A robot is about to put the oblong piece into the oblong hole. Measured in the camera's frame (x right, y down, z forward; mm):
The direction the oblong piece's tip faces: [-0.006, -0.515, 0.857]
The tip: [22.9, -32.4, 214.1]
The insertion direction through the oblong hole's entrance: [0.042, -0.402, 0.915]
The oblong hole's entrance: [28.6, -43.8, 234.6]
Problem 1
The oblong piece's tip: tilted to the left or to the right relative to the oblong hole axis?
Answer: Left
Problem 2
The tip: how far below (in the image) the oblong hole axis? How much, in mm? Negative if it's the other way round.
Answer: 2.3
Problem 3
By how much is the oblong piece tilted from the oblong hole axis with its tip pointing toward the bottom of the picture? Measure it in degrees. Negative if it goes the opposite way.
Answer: -7
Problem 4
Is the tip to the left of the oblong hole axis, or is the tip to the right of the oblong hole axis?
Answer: Left
